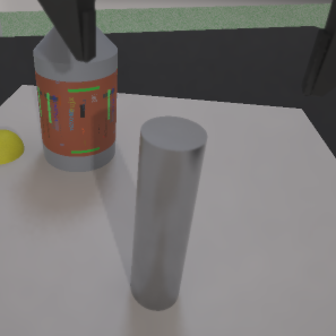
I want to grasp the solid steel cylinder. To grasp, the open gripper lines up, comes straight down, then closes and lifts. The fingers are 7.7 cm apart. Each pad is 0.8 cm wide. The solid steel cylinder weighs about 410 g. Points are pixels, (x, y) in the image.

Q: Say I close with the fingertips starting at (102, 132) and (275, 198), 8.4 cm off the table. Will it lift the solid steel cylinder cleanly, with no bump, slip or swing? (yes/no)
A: yes
